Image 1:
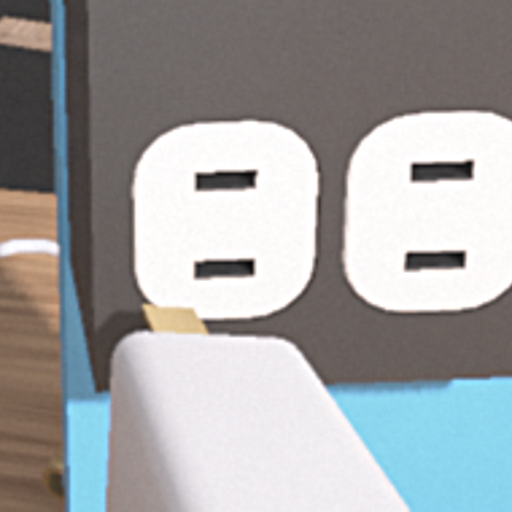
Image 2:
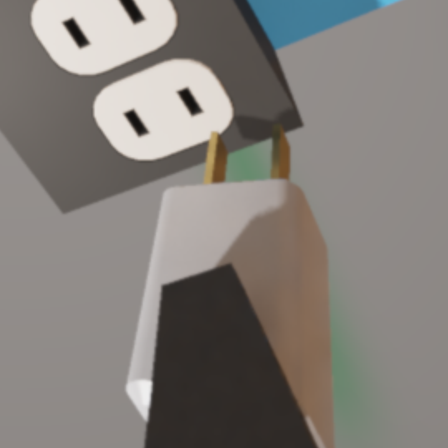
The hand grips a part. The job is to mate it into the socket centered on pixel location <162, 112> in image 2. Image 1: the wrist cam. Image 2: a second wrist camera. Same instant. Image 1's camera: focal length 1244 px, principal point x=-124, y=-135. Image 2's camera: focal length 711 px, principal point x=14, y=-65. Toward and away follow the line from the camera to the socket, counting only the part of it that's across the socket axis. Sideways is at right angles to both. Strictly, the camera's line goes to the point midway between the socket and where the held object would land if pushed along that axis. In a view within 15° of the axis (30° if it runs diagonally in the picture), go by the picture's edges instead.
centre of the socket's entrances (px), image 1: x=225, y=225
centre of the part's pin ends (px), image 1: x=164, y=360
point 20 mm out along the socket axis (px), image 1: x=268, y=330
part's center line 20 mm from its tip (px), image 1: x=201, y=444
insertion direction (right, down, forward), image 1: [0.03, -0.30, 0.95]
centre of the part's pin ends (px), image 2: x=249, y=137
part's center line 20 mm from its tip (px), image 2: x=243, y=218
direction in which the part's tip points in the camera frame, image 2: [0.32, -0.51, 0.80]
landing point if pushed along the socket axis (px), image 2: x=244, y=116
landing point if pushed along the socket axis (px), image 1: x=155, y=326
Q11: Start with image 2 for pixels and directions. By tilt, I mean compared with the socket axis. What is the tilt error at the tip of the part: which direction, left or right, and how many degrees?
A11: Right, 14°
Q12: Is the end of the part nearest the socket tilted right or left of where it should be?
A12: right
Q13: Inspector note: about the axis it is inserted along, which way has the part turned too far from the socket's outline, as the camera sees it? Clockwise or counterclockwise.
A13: clockwise
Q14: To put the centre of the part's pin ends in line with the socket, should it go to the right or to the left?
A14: left
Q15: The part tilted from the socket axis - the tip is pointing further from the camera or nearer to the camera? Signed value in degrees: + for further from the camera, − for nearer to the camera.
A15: -3
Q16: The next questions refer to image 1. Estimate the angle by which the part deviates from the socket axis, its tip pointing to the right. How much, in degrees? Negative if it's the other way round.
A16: -5
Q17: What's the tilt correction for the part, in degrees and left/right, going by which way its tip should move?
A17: 5° right
